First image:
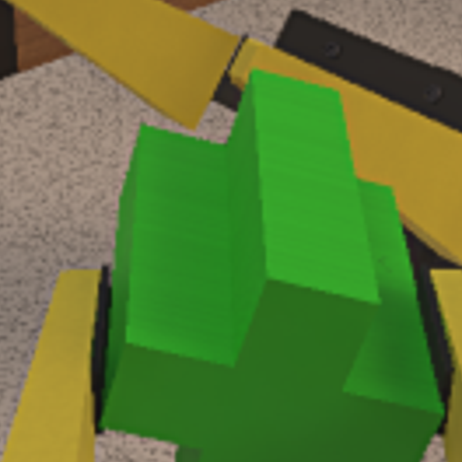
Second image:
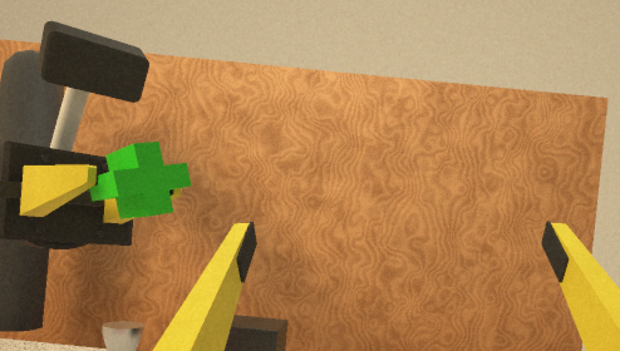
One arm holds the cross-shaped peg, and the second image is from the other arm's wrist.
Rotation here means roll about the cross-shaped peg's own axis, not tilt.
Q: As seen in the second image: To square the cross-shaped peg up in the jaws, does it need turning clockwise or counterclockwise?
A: clockwise
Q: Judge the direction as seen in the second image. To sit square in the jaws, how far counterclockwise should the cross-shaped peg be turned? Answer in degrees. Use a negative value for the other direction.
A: -16
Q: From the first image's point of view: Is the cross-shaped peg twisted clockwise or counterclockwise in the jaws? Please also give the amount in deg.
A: 16° clockwise
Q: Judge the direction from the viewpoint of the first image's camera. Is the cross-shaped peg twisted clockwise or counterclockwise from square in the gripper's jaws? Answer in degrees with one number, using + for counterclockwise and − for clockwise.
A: -16
